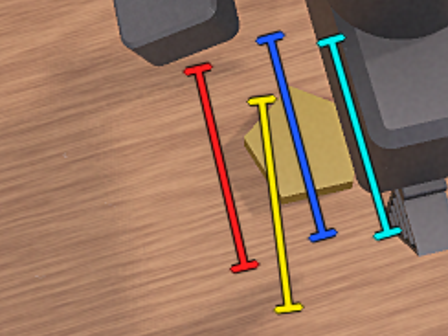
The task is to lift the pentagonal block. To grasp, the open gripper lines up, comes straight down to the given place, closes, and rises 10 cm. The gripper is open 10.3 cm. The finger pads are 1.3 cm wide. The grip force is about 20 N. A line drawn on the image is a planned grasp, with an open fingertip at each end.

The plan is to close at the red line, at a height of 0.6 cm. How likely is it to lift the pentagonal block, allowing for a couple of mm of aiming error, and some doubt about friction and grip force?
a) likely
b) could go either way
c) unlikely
c
